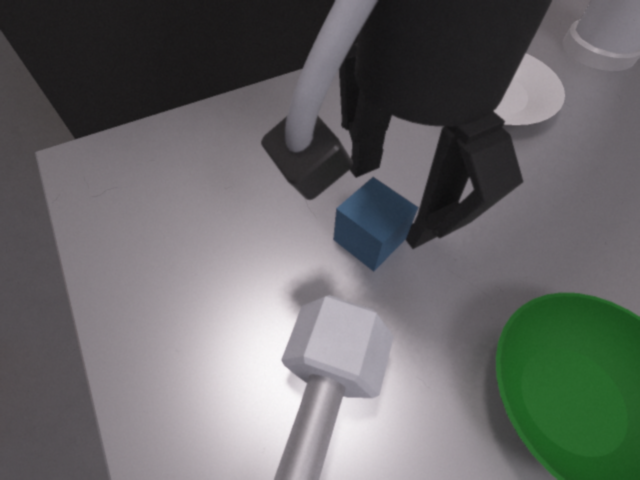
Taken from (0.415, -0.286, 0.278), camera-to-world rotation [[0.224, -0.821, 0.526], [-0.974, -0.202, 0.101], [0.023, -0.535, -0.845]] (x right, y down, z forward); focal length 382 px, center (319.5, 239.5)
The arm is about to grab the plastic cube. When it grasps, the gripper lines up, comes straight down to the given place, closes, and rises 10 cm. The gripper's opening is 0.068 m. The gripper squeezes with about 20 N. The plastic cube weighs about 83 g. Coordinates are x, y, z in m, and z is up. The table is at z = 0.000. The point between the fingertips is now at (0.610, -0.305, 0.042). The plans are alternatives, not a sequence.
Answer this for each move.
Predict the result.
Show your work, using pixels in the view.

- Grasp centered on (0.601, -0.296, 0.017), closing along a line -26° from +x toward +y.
Open fingertips: (350, 254) and (396, 202)
Their height above the table: 0.017 m
Way in: clear.
The fingers overlap it by 0.029 m from their tips.
Width at the pads: 0.046 m
Once gripped, the pads press on it head-on.
Weight: about 83 g
Center of mass: (373, 224), 0.001 m horizontally from the middle of where it's gripped
The pads can hold that.
Answer: It's held firmly, and lifts cleanly.

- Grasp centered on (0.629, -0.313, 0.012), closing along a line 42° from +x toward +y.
Open fingertips: (376, 182) and (421, 236)
Their height above the table: 0.012 m
Way in: clear.
The fingers overlap it by 0.033 m from their tips.
They meet a corner or a slope.
That's too steep for friction to hold.
Answer: It slips out as the fingers close.

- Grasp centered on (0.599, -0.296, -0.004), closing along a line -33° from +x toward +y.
Open fingertips: (343, 265) and (395, 220)
Their height above the table: -0.004 m
Way in: a finger hits the table at (387, 210).
Answer: A finger hits the table on the way in.

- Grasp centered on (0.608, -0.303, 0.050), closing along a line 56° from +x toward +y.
Open fingertips: (359, 172) and (425, 224)
Their height above the table: 0.050 m
Way in: clear.
Between the pads: nothing. They close 0.004 m short of it.
Answer: The fingers miss it, and close on air.

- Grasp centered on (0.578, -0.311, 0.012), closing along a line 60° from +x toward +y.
Open fingertips: (355, 232) and (421, 283)
Their height above the table: 0.012 m
Way in: a finger hits the plastic cube at (349, 217).
Answer: A finger hits the plastic cube on the way in.

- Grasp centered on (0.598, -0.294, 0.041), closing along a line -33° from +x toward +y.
Open fingertips: (345, 237) and (404, 188)
Their height above the table: 0.041 m
Way in: clear.
The fingers overlap it by 0.004 m from their tips.
Width at the pads: 0.045 m
Once gripped, the pads press on it head-on.
Weight: about 83 g
Center of mass: (373, 224), 0.001 m horizontally from the middle of where it's gripped
The pads can hold that.
Answer: It's held firmly, and lifts cleanly.

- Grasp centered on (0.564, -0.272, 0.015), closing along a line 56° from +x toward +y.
Open fingertips: (308, 233) and (368, 289)
Their height above the table: 0.015 m
Way in: clear.
Between the pads: nothing. They close 0.006 m to the side of it.
Answer: The fingers miss it, and close on air.

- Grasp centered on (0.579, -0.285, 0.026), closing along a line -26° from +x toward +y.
Open fingertips: (332, 269) and (382, 213)
Their height above the table: 0.026 m
Way in: a finger hits the plastic cube at (374, 191).
Answer: A finger hits the plastic cube on the way in.
